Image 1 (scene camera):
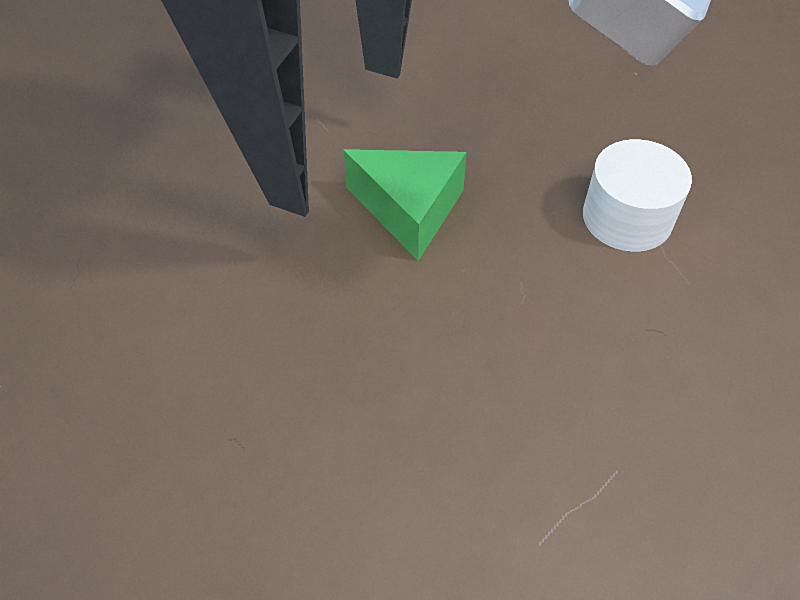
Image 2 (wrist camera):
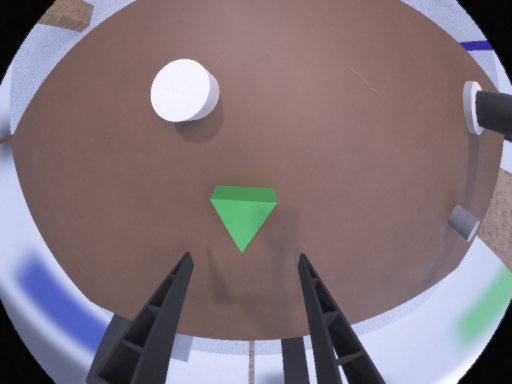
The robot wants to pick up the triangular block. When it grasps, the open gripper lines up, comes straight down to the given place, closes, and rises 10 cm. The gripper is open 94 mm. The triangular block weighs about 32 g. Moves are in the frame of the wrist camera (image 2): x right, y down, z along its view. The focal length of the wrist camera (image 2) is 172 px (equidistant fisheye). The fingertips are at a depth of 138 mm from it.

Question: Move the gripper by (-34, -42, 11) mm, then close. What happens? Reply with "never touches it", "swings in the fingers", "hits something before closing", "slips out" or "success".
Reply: hits something before closing

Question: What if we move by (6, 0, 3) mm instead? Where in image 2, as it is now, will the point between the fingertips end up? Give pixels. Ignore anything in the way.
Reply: (251, 260)

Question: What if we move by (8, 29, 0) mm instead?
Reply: (254, 290)

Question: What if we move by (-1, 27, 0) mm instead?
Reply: (244, 288)
